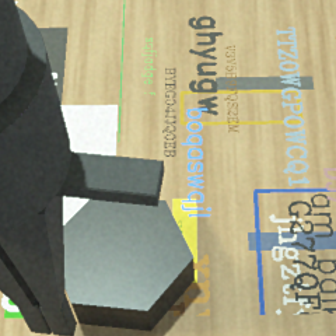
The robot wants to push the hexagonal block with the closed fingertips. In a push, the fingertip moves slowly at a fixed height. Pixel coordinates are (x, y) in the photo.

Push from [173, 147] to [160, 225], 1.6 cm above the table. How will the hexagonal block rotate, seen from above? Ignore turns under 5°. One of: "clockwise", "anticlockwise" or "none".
clockwise
